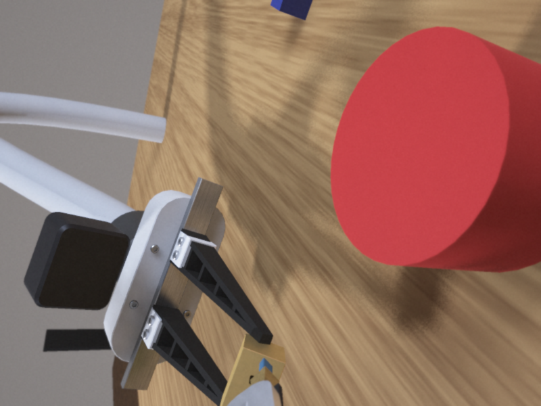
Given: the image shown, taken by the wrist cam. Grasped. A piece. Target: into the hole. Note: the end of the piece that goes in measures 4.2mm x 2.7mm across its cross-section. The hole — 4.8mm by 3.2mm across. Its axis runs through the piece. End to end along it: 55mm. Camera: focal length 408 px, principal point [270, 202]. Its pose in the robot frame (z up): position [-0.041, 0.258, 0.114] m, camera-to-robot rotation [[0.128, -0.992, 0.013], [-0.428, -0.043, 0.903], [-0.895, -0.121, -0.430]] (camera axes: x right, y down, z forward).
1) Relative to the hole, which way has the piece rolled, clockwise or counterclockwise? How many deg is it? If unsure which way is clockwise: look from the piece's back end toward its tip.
clockwise, 26 degrees

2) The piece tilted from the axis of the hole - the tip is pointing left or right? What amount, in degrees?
0 degrees

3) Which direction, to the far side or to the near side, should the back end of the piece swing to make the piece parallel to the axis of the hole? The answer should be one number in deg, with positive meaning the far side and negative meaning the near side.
-2

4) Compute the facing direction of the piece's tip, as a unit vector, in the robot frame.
[0.04, 0.90, -0.43]

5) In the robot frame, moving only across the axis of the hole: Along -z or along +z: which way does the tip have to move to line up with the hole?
+z

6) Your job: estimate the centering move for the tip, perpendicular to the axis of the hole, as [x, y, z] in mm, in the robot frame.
[-9.6, 1.0, 2.2]

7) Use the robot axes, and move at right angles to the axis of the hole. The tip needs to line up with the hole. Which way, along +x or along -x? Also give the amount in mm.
-x, 9.6 mm

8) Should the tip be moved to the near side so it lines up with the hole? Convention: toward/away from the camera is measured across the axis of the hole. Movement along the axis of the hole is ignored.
no
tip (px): [265, 364]
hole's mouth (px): [255, 381]
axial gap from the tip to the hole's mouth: 8.7 mm
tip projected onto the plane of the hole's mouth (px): [265, 355]
